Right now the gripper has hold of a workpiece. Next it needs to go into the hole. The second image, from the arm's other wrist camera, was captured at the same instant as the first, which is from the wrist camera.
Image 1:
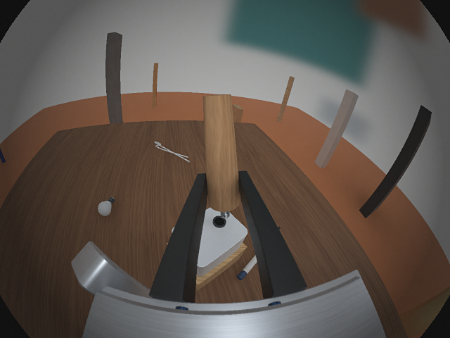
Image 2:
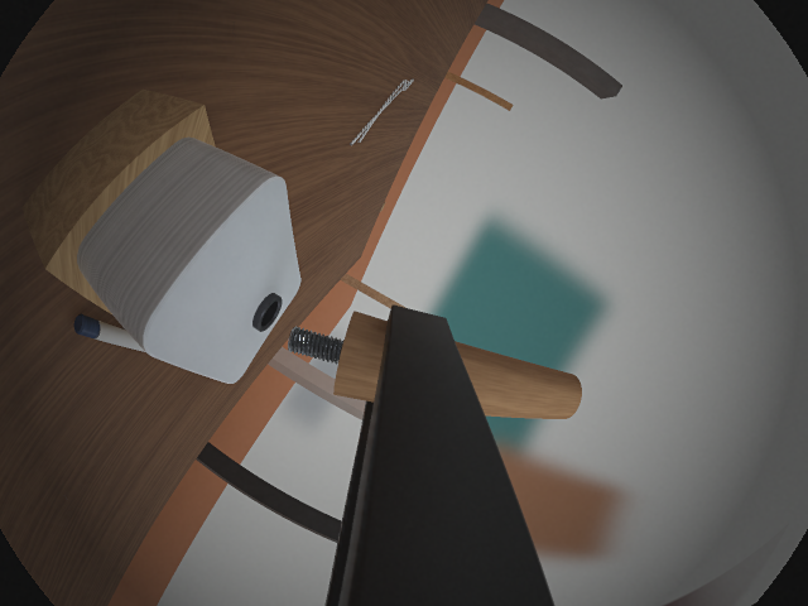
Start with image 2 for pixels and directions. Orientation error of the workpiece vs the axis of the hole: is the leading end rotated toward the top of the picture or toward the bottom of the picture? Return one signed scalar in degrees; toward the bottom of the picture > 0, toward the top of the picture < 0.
15.8
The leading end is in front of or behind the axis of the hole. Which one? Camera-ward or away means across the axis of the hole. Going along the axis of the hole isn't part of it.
Behind
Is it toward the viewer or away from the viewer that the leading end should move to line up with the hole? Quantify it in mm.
Toward, 2.9 mm
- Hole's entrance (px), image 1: (219, 220)
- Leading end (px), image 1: (225, 215)
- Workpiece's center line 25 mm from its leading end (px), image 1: (223, 197)
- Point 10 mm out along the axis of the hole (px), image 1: (221, 215)
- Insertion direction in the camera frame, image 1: [-0.17, 0.78, 0.60]
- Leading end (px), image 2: (291, 338)
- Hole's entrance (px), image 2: (271, 314)
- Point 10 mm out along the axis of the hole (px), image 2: (292, 328)
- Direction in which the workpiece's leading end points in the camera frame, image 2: [-0.97, -0.24, -0.09]
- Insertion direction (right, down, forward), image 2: [-0.87, -0.49, -0.03]
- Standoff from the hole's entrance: 10.9 mm
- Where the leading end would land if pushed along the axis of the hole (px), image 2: (268, 323)
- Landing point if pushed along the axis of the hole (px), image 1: (223, 221)
